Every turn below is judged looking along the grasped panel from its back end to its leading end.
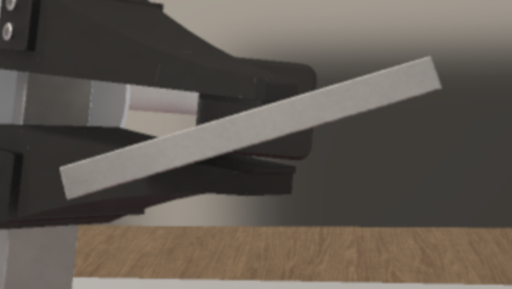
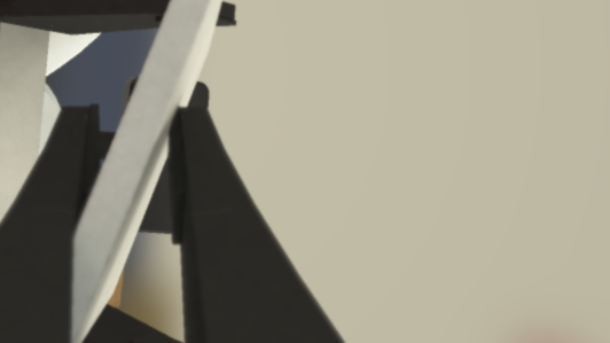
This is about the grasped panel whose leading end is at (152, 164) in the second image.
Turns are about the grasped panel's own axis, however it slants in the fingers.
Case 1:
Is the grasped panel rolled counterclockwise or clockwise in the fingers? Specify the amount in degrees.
clockwise, 22°
